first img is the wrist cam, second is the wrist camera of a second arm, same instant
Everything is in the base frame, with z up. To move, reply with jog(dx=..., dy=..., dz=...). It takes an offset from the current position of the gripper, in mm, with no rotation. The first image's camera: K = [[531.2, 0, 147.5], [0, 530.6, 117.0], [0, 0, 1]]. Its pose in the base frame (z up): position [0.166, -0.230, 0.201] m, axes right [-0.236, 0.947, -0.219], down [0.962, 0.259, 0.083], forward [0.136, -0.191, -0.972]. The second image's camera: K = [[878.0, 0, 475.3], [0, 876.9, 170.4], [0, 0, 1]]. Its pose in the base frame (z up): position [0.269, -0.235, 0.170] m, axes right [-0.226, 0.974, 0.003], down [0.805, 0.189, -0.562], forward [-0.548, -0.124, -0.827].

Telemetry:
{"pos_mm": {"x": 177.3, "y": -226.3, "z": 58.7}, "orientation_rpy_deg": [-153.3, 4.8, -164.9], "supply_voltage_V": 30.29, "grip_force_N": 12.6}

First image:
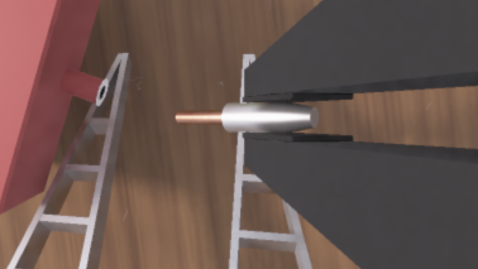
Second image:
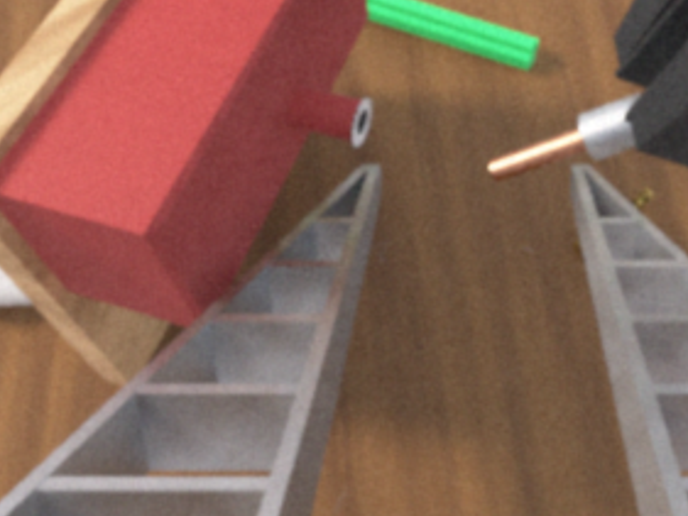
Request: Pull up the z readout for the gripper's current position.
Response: 58.7

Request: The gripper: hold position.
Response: jog(dx=0.0, dy=0.0, dz=0.0)
